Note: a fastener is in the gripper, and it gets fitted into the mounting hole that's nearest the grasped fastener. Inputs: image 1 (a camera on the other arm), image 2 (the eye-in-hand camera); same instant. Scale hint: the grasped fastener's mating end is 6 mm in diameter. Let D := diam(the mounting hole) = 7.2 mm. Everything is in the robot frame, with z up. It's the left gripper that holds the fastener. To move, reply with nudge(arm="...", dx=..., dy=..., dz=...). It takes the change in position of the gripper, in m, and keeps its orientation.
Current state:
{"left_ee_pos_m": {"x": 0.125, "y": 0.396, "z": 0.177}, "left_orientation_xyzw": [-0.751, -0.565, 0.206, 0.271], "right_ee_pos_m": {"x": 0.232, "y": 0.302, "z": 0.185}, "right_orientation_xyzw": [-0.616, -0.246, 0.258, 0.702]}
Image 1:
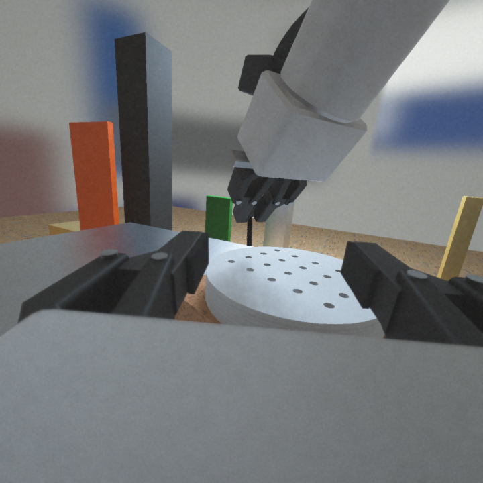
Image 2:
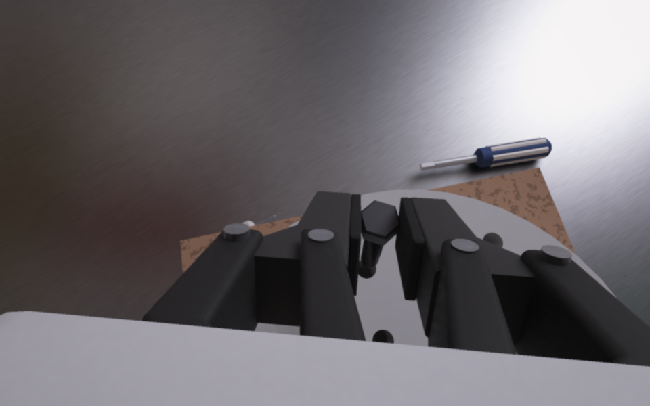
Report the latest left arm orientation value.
[-0.751, -0.565, 0.206, 0.271]
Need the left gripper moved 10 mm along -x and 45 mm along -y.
nudge(arm="left", dx=-0.010, dy=-0.045, dz=0.000)
